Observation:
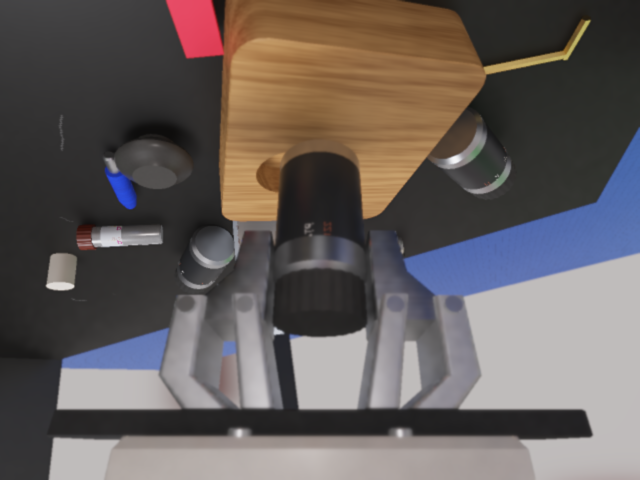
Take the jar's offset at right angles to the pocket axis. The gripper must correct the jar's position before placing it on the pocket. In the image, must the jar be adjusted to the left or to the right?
To the left
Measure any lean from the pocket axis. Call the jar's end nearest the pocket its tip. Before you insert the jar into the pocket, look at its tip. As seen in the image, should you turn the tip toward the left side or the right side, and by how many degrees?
The left side, 9 degrees
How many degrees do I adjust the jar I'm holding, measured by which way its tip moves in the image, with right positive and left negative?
-9°
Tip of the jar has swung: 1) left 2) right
2
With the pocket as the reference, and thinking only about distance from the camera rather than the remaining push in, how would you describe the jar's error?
Closer to the camera than the target
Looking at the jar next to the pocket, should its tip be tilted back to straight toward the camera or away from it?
Its tip should be tilted back toward the camera.
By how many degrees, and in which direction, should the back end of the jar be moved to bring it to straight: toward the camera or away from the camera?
6°, away from the camera
